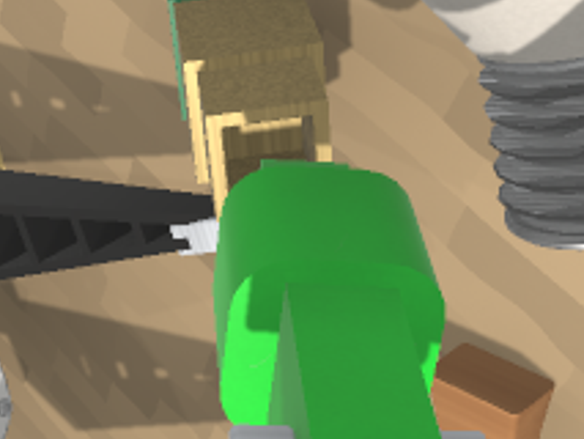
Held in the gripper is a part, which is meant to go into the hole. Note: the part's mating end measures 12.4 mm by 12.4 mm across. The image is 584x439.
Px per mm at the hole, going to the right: 6.4
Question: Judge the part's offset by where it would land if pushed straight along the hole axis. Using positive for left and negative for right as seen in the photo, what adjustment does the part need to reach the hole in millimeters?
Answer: +2.6 mm
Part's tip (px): (298, 197)
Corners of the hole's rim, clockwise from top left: (222, 129), (312, 116), (318, 194), (230, 206)
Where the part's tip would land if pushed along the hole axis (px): (281, 137)
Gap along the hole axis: 19.6 mm
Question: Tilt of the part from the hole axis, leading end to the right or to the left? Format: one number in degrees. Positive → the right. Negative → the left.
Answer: 3
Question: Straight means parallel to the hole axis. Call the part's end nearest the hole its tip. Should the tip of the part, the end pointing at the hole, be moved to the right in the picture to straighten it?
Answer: No
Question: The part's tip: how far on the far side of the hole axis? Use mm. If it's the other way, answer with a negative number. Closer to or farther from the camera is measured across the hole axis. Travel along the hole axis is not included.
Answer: -3.8
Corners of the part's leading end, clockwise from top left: (262, 159), (345, 163), (334, 233), (254, 229)
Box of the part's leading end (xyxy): [254, 159, 345, 233]
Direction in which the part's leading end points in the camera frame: [0.07, -0.53, 0.84]
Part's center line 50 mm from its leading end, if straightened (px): (360, 407)
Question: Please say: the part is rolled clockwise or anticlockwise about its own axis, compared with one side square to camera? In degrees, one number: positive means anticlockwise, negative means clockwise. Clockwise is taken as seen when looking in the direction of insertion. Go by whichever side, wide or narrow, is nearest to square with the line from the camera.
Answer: -16
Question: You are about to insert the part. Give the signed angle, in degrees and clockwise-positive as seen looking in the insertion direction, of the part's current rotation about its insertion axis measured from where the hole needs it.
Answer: +11°
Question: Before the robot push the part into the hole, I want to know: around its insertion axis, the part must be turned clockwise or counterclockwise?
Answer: Counterclockwise
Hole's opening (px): (271, 162)
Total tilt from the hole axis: 3°
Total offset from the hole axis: 4.6 mm
